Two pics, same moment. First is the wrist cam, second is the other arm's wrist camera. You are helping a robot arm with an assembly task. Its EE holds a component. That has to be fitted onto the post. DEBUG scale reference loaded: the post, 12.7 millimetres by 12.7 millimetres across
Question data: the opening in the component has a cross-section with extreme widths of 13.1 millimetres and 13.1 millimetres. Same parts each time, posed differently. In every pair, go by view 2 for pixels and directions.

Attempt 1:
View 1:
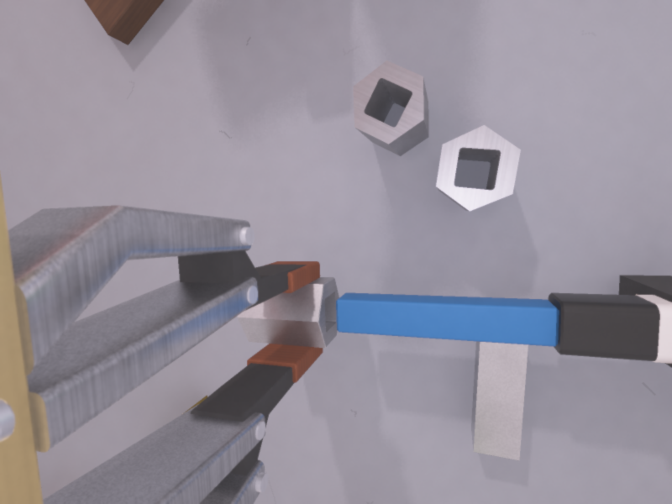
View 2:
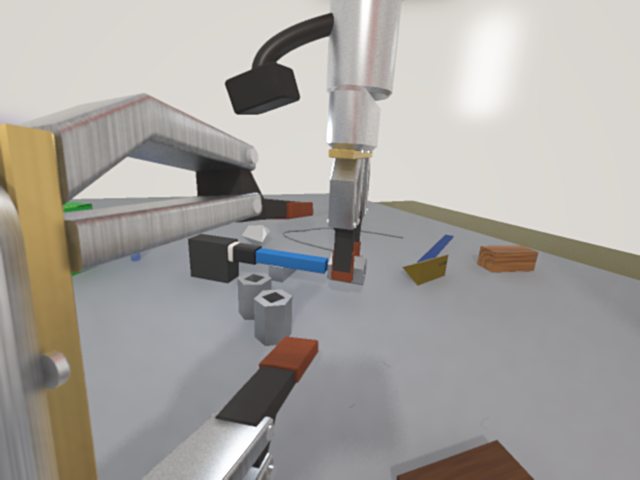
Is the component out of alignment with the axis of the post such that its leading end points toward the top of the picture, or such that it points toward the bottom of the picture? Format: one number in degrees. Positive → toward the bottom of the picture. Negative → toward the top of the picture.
0.0
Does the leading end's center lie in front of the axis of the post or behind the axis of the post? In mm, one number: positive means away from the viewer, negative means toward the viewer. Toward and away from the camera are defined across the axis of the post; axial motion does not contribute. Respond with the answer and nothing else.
0
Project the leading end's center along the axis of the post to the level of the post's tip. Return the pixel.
(326, 265)
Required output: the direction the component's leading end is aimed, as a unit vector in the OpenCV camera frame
[-0.96, -0.12, 0.25]

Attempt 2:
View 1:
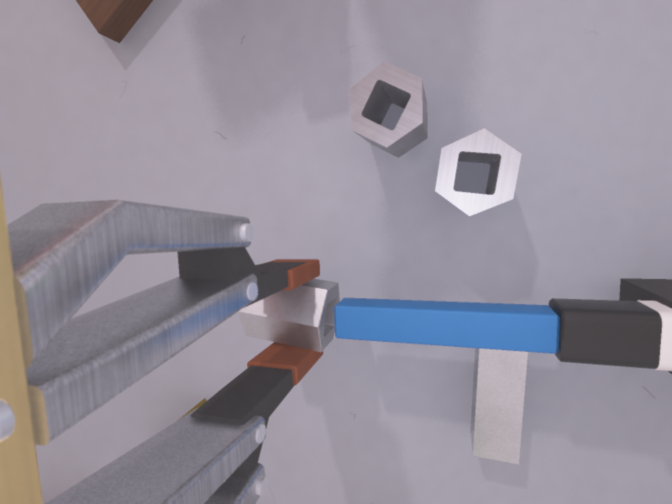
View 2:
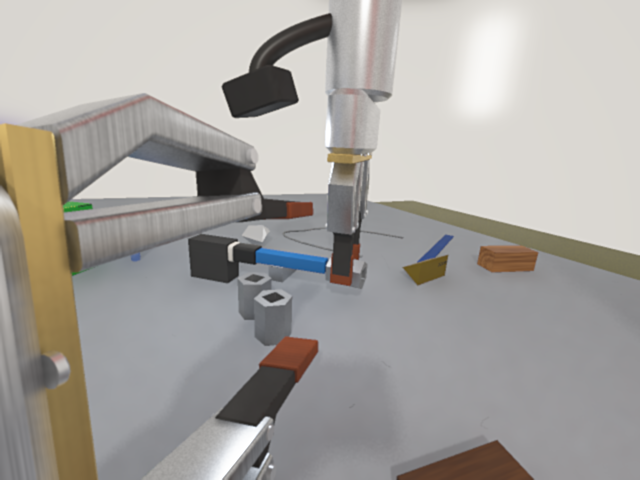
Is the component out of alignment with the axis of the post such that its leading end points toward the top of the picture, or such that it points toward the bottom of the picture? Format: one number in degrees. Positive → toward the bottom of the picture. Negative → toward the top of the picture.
-3.3
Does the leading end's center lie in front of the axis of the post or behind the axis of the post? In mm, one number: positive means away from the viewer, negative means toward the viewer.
1
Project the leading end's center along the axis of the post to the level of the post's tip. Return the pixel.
(326, 267)
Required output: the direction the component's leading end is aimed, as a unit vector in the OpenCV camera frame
[-0.92, -0.16, 0.37]

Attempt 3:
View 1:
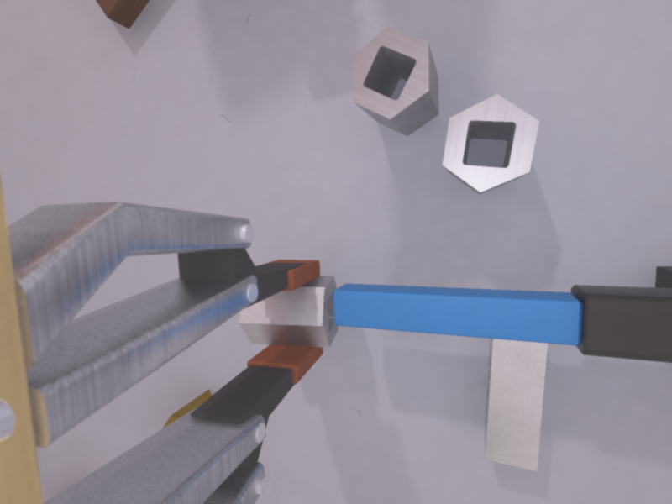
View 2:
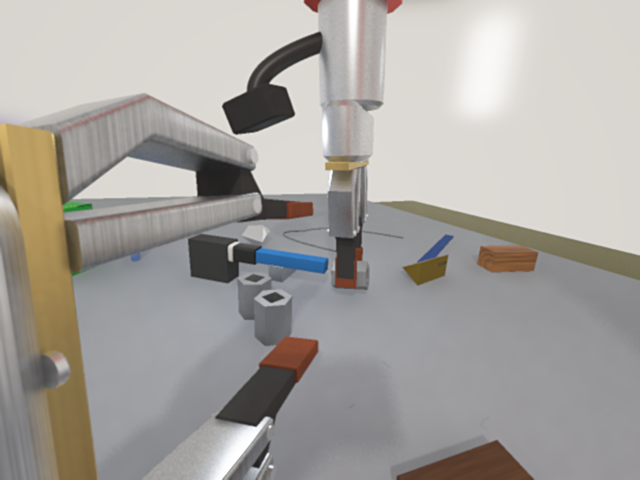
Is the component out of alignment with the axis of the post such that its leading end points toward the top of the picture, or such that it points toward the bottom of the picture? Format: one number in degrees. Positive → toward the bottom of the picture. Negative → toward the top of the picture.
6.9
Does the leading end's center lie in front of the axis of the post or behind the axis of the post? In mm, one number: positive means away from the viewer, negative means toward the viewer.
9
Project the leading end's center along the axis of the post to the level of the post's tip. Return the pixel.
(327, 273)
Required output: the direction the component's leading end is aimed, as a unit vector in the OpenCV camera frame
[-0.96, 0.00, 0.28]
